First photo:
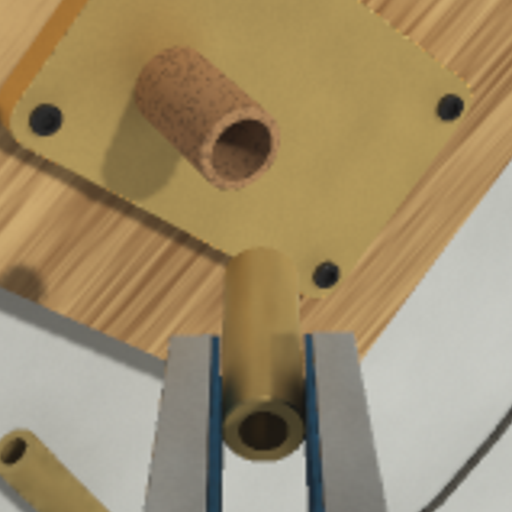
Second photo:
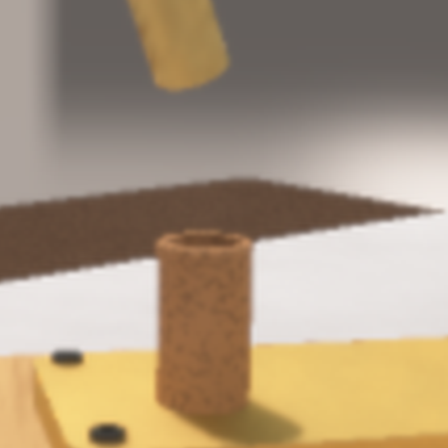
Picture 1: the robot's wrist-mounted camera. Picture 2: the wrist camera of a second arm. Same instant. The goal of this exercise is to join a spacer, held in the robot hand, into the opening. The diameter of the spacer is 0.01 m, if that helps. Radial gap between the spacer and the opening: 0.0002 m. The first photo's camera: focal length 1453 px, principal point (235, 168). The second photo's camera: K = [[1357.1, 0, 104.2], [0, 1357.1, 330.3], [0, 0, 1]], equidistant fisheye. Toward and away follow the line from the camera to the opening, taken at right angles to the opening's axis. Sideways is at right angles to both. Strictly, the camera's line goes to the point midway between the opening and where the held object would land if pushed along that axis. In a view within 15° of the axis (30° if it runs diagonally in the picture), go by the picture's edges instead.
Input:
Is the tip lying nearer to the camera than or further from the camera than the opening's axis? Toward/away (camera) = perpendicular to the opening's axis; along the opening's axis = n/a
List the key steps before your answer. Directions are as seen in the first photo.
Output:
The first photo: tip at (260, 278), opening at (241, 150)
The second photo: tip at (191, 69), opening at (206, 240)
Let g be the gap along the axis, d the offset away from the first photo's camera, and s the offset downward in the first photo
s ≈ 10.9 mm
In the first photo it looks 13.5 mm out along the axis: 0.64 g + 0.76 d - 0.03 s = 13.5
In the second photo it looks 22.2 mm out along the axis: 0.98 g + 0.01 d - 0.19 s = 22.2
Solving: g = 24.8 mm, d = -2.7 mm
Final answer: Nearer
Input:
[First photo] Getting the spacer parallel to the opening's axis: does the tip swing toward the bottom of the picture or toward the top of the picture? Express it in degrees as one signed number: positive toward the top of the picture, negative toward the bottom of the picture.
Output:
-22
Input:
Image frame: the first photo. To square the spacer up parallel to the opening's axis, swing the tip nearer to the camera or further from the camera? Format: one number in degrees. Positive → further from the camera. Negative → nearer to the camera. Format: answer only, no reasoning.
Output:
-18
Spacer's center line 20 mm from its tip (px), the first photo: (262, 371)
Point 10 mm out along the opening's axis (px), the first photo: (274, 181)
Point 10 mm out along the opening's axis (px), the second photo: (207, 170)
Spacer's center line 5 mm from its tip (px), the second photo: (180, 36)
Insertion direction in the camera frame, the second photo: [0.00, 0.97, 0.25]
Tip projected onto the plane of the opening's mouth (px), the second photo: (189, 255)
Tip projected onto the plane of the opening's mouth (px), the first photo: (180, 192)
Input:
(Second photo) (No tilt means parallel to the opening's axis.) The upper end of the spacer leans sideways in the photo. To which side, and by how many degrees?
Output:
Left, 16°
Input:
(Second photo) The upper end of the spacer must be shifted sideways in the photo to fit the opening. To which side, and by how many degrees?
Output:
Right, 16°
